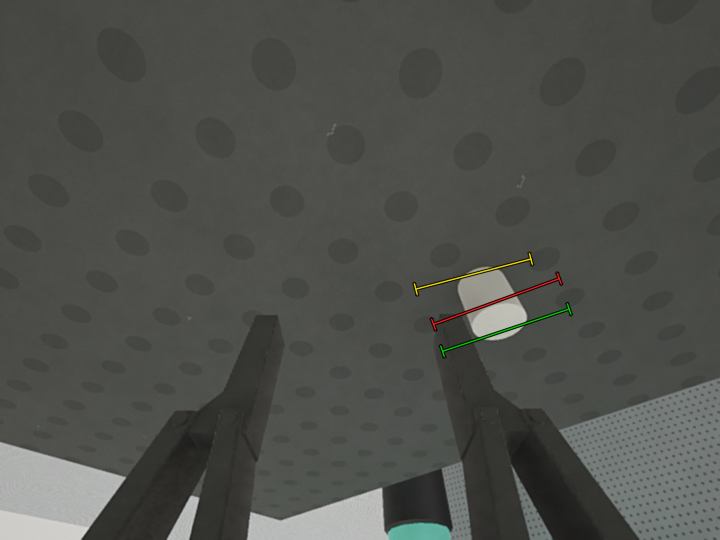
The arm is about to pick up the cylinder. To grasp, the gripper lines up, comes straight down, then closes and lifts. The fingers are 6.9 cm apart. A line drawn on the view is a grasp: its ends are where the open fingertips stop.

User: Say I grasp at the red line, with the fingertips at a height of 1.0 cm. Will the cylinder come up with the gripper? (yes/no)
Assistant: yes
